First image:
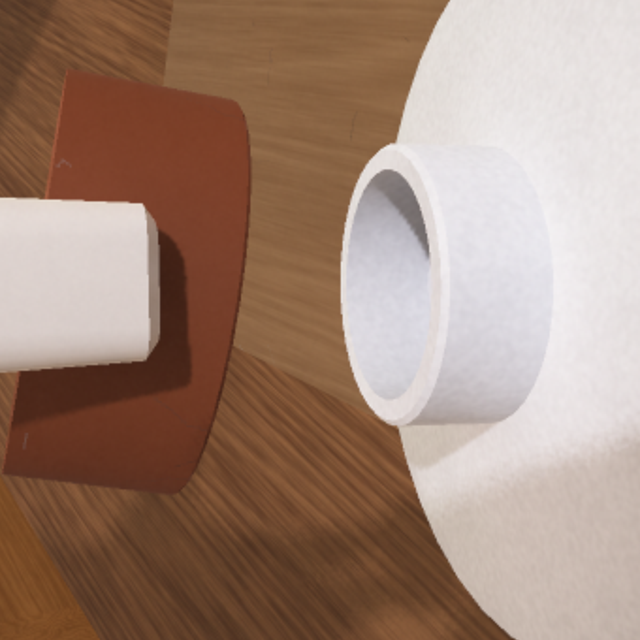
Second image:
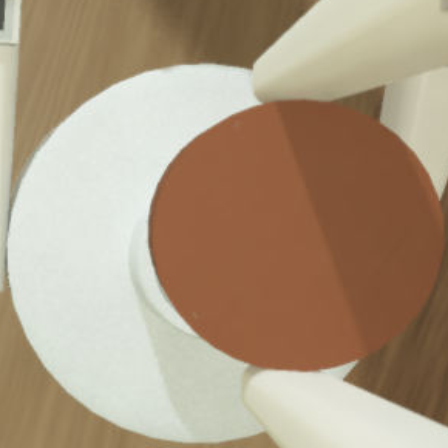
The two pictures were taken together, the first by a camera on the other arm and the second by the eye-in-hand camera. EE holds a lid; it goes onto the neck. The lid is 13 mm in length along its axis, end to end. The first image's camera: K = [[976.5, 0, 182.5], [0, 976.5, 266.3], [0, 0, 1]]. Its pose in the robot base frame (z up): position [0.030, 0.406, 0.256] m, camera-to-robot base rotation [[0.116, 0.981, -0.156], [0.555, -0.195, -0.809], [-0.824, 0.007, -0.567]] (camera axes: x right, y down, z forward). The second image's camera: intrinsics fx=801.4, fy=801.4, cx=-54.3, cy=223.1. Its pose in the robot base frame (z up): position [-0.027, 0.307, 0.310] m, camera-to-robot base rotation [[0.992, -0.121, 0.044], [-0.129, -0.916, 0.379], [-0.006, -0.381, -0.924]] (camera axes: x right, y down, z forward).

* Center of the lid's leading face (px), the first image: (198, 295)
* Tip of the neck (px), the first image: (384, 284)
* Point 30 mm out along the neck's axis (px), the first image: (50, 285)
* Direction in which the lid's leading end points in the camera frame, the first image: [0.98, 0.16, 0.16]
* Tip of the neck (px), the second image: (220, 262)
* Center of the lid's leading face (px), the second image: (270, 230)
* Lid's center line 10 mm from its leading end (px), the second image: (287, 235)
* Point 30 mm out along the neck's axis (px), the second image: (296, 285)
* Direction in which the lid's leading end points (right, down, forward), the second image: [0.20, -0.04, 0.98]
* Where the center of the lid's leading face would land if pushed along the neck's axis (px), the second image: (228, 224)
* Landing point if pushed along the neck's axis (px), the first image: (409, 294)
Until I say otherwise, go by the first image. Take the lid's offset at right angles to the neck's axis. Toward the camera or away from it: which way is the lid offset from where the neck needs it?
Toward
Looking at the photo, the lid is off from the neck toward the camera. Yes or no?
Yes
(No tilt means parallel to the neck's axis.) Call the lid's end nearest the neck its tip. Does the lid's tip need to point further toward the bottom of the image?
No
